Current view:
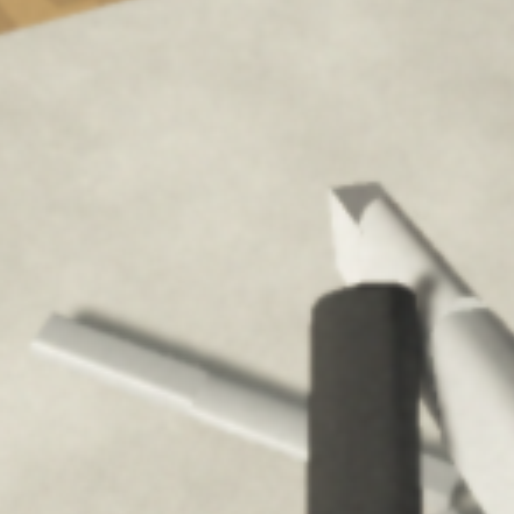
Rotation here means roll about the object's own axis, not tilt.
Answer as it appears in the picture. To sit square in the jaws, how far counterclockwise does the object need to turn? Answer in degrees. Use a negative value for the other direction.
-6
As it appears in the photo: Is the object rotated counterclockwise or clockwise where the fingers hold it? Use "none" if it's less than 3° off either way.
Counterclockwise
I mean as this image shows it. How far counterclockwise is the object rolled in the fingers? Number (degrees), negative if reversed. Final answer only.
6
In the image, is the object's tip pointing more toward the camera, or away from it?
Away
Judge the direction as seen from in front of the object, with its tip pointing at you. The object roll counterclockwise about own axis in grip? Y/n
No
